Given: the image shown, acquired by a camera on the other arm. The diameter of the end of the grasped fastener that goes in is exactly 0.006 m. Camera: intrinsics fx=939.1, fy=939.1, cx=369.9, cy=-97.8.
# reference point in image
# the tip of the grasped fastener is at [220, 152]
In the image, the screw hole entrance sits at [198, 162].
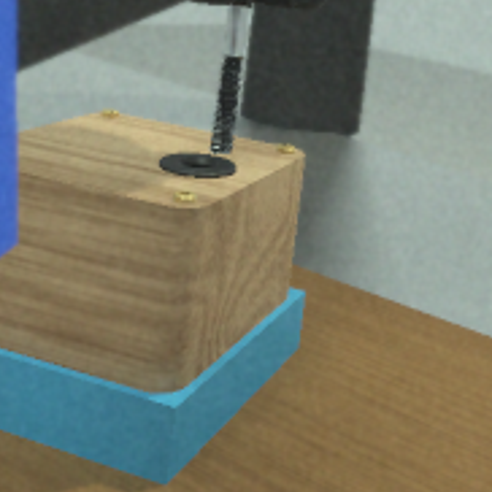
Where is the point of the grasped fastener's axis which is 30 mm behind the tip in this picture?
[236, 28]
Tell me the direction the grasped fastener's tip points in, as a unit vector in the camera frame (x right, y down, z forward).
[-0.11, 0.98, -0.14]
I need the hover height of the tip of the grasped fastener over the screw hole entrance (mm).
2.1 mm
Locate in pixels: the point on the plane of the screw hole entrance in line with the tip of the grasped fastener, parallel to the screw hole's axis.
[219, 161]
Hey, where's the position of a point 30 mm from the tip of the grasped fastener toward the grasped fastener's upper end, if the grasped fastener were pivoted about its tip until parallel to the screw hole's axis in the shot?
[236, 29]
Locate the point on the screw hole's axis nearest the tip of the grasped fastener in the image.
[199, 153]
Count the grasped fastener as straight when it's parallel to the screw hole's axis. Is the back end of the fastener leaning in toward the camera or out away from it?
away
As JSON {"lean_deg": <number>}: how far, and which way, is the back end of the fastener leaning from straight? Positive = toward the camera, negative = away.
{"lean_deg": -6}
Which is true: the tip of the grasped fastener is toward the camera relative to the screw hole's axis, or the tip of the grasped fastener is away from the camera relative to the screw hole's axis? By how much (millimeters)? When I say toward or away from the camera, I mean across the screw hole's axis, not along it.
Can't tell exactly from this view: somewhere between 2.0 mm toward and 9.0 mm away. A closer look or another angle would help.
